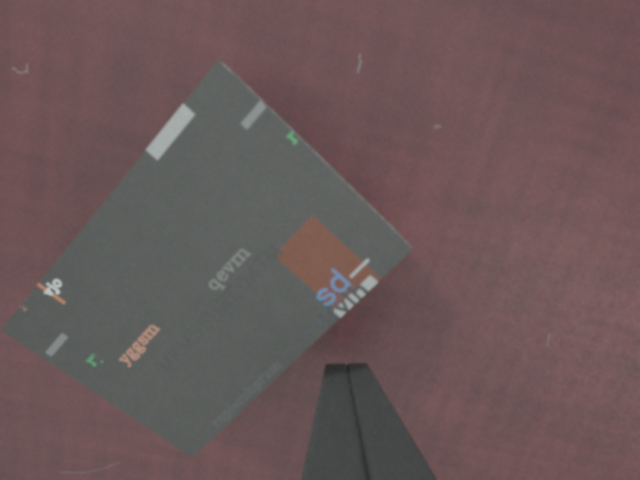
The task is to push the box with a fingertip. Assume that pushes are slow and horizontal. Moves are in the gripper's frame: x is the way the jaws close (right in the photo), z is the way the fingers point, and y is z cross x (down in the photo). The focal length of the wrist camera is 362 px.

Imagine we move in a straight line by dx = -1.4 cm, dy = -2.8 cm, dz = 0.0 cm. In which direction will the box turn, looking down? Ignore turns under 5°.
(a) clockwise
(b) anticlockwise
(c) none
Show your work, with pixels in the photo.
The push goes from (345, 372) to (294, 282).
In the photo, it goes mostly up.
The center of mass is at (214, 273). Projected to the push's height, it's at (217, 269).
The push's line passes right of the center of mass.
Pushing up, right of the center of mass, turns it counterclockwise.
Answer: b
